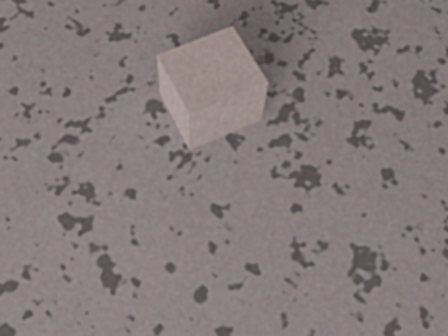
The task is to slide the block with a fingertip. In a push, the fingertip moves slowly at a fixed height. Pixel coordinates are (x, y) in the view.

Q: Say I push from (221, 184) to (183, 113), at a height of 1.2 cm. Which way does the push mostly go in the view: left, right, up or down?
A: up

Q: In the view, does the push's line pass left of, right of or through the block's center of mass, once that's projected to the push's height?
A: Left of it

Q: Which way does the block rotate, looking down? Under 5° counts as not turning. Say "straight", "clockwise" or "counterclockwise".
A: clockwise
